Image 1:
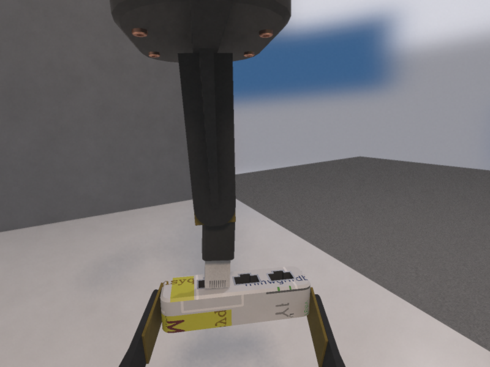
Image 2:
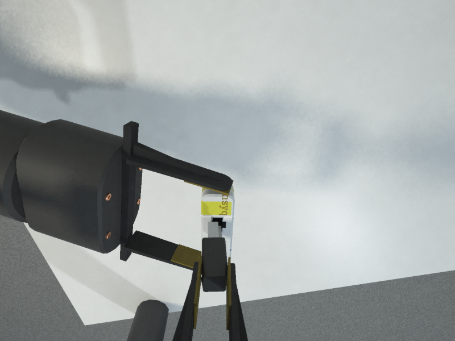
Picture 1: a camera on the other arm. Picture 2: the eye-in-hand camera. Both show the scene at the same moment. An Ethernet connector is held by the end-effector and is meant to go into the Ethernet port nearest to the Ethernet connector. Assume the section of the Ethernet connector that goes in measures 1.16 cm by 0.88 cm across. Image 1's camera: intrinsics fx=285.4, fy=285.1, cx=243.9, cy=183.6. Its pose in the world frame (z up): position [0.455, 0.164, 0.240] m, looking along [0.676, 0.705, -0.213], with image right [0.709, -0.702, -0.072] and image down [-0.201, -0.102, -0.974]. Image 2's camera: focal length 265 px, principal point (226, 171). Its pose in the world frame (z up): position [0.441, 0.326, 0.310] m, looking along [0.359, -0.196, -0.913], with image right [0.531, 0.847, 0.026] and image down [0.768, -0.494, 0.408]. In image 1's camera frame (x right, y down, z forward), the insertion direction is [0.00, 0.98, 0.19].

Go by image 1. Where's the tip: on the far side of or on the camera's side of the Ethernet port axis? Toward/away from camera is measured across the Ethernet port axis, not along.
Camera's side

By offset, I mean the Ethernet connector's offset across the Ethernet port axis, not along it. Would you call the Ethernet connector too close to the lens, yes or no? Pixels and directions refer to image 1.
Yes

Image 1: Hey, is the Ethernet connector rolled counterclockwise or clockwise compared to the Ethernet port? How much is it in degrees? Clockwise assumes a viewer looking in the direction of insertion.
Clockwise, 1°

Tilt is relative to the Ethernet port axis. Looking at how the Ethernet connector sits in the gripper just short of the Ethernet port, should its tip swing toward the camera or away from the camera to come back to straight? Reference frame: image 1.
Its tip should swing 2° away from the camera.

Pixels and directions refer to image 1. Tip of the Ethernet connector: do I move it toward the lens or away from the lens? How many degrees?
Away from the lens, 2°
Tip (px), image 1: (216, 284)
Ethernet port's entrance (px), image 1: (210, 283)
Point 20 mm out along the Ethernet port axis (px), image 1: (209, 244)
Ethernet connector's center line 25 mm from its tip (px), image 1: (217, 234)
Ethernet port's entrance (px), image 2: (217, 224)
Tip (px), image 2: (212, 228)
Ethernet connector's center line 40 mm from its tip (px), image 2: (214, 280)
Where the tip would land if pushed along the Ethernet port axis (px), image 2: (212, 227)
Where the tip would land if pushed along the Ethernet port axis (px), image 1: (216, 285)

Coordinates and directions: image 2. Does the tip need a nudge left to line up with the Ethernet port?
No
